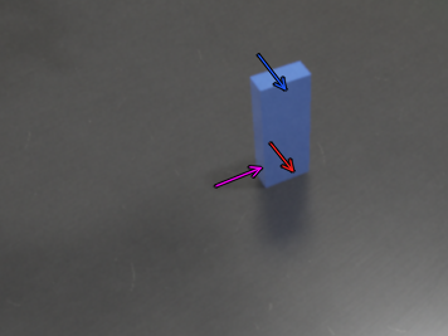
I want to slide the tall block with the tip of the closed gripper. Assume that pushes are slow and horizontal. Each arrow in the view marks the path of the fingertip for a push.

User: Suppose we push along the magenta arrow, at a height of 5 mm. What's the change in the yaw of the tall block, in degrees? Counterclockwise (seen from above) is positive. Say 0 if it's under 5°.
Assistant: -8
